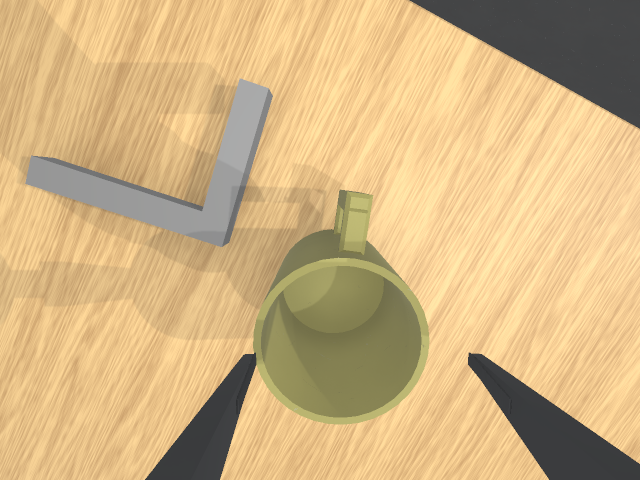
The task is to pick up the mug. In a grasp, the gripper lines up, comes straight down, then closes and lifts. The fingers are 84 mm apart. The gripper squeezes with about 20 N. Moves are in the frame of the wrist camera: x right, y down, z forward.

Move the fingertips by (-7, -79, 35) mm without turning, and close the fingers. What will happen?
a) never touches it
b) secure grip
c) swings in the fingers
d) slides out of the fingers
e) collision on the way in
a

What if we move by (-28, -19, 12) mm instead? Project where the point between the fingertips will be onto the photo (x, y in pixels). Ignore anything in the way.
(293, 306)

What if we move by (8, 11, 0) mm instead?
(381, 386)
